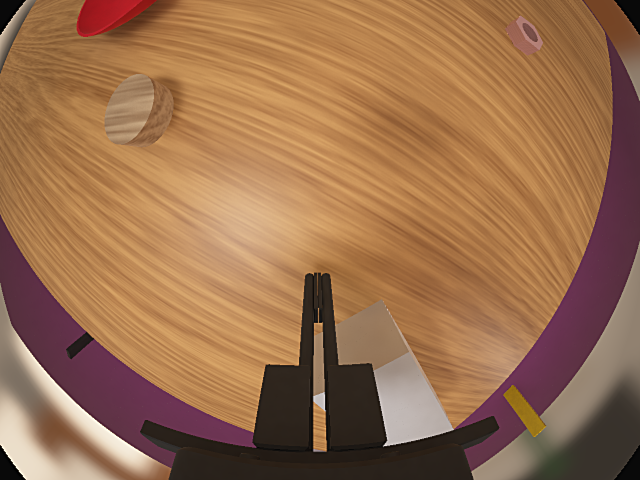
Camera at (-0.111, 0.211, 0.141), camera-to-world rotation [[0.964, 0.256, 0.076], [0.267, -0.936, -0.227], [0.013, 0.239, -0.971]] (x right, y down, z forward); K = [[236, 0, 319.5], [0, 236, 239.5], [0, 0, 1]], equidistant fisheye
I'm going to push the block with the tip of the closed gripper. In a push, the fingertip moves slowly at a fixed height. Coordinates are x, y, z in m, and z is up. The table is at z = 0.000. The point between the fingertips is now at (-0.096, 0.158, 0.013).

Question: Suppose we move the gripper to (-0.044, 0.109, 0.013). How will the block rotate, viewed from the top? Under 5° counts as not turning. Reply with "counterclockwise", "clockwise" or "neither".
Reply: neither

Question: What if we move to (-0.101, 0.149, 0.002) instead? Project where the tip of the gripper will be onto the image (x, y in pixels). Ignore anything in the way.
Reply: (305, 283)
